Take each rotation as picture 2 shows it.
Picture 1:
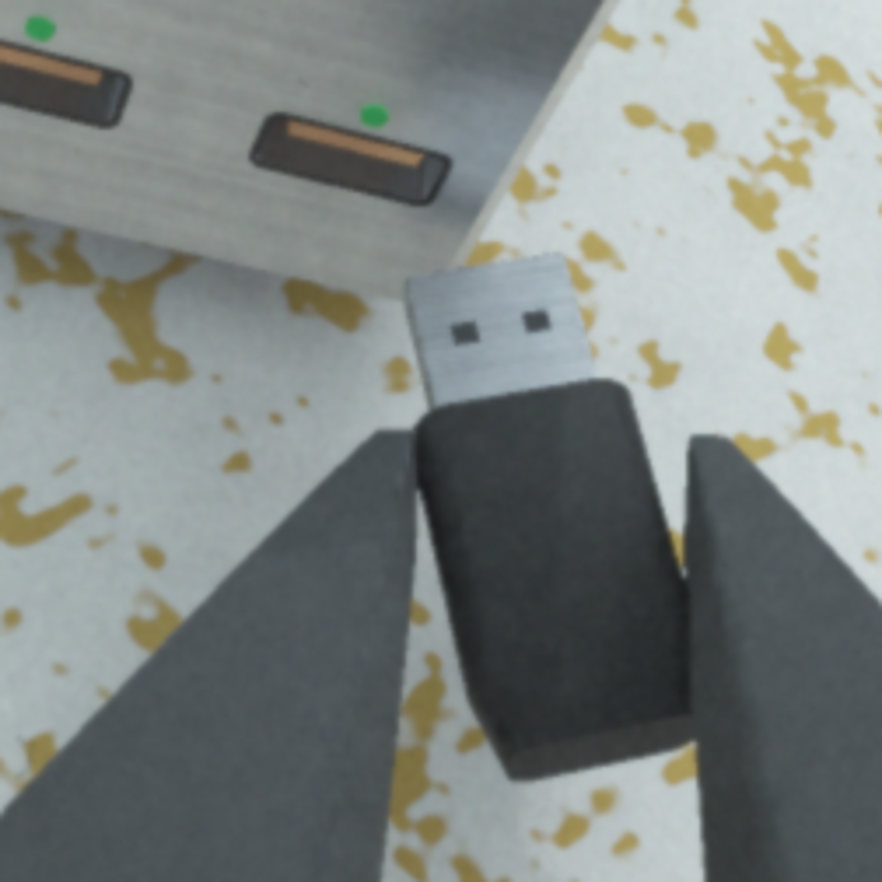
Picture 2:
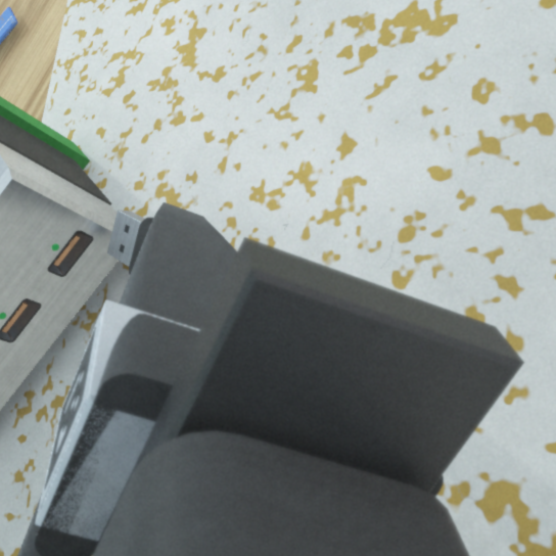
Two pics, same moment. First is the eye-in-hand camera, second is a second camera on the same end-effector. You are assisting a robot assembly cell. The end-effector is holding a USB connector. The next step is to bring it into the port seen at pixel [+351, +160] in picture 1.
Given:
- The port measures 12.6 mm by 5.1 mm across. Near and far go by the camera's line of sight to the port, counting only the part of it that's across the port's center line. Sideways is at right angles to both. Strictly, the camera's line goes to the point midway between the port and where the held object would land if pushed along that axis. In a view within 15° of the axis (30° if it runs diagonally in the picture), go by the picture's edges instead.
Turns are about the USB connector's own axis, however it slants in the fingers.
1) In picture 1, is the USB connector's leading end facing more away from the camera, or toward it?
away
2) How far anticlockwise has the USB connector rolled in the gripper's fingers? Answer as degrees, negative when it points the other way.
-3
